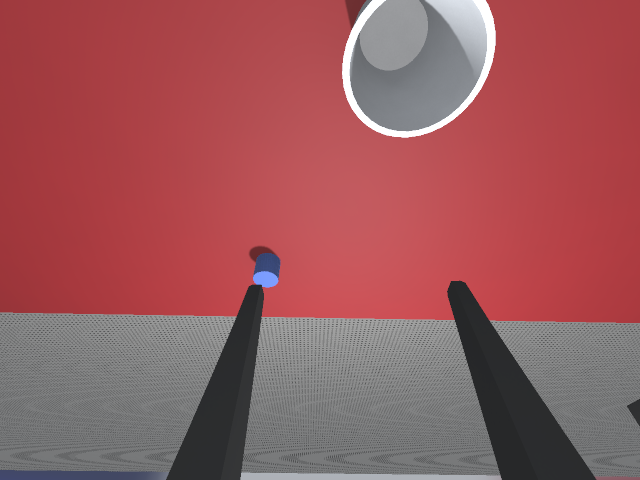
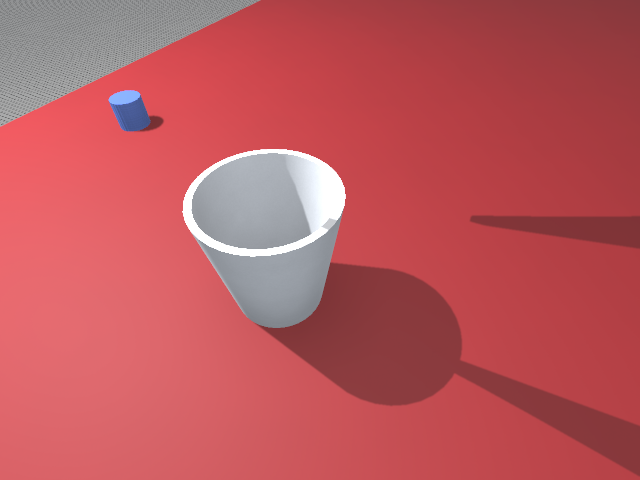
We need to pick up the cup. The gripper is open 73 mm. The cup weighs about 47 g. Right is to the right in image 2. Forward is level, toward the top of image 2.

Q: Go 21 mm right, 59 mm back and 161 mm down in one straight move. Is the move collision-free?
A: No.
